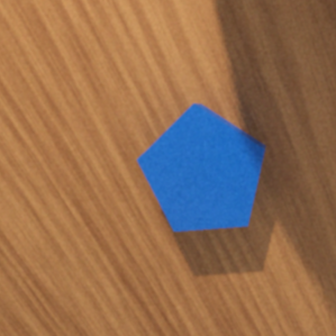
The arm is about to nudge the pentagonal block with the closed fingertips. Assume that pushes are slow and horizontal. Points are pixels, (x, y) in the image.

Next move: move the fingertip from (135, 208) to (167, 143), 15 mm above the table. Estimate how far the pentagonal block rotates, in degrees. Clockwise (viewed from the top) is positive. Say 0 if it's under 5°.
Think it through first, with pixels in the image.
In the image, it goes mostly up.
The center of mass is at (207, 173).
The push's line passes left of the center of mass.
Pushing up, left of the center of mass, turns it clockwise.
Answer: 37
